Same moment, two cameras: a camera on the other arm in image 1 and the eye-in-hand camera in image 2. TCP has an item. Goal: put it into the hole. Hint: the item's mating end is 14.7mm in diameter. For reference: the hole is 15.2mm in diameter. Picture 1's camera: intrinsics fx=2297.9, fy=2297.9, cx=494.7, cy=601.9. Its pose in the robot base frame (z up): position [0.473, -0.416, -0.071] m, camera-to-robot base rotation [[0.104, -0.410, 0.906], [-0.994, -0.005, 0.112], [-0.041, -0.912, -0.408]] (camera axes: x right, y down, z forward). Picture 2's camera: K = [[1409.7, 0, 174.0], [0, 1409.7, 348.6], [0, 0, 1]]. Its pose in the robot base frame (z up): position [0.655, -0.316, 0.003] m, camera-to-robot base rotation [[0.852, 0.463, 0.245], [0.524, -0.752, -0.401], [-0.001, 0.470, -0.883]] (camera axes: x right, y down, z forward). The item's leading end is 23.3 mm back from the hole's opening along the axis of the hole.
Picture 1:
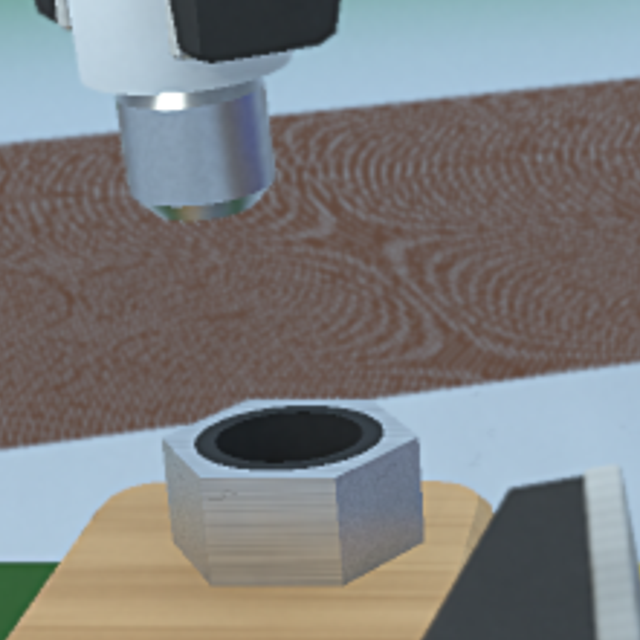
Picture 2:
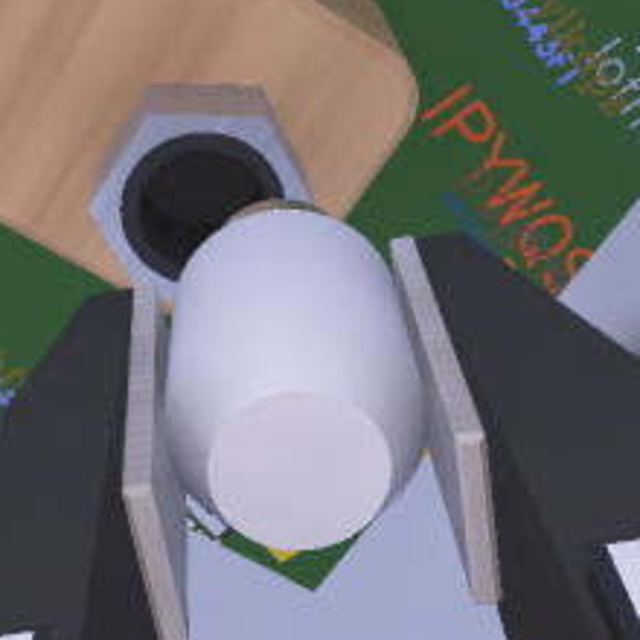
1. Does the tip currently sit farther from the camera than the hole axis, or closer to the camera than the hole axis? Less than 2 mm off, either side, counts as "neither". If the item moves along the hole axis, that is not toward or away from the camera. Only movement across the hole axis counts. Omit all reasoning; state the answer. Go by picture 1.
farther
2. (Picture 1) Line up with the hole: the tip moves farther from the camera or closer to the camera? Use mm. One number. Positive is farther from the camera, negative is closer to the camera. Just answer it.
-5.7
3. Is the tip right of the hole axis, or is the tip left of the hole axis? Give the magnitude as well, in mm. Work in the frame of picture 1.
left, 6.3 mm
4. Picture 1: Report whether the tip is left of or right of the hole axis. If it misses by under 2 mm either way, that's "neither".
left
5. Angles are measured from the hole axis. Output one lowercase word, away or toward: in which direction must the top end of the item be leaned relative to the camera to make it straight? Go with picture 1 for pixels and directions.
away
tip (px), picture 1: (205,204)
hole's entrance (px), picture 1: (289,437)
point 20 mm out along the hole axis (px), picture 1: (273,246)
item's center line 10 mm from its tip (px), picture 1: (192,106)
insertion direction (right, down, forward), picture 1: [0.04, 0.91, 0.41]
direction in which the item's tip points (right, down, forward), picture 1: [0.08, 0.89, 0.46]
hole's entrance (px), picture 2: (202,211)
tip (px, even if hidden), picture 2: (280,261)
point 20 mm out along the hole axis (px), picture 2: (206,284)
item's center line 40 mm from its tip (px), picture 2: (297,454)
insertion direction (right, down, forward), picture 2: [0.00, -0.47, 0.88]
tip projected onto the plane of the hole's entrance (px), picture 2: (267,177)
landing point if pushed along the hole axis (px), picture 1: (226,423)
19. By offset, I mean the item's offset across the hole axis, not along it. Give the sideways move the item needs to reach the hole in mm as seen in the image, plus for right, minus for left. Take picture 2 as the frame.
-7.8 mm
